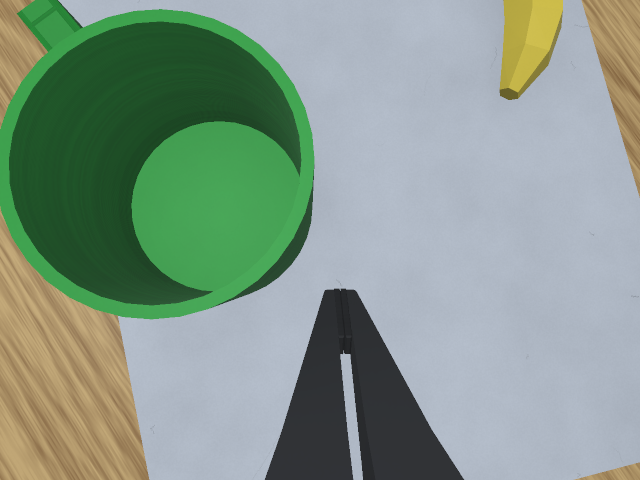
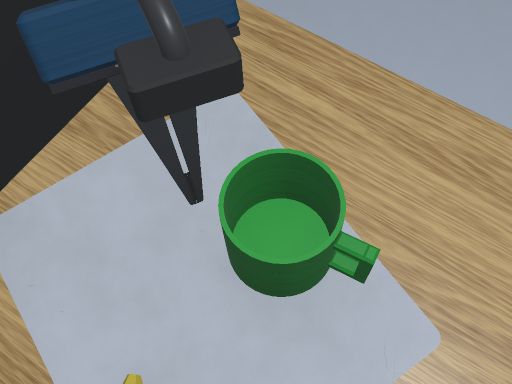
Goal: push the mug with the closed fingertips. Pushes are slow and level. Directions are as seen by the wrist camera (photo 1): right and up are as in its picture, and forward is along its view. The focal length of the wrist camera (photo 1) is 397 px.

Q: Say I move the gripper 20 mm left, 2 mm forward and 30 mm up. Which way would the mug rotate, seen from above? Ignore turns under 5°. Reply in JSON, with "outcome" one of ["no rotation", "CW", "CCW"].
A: {"outcome": "CCW"}

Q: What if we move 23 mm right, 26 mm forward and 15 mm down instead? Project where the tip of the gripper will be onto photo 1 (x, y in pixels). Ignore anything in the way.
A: (394, 326)

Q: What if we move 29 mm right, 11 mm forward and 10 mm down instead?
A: (418, 318)

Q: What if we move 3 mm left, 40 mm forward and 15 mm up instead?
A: (329, 249)

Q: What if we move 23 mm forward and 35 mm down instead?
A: (336, 376)

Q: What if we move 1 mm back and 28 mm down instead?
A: (339, 380)

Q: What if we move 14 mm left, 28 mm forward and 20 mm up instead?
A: (302, 236)

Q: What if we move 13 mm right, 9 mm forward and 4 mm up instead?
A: (375, 281)
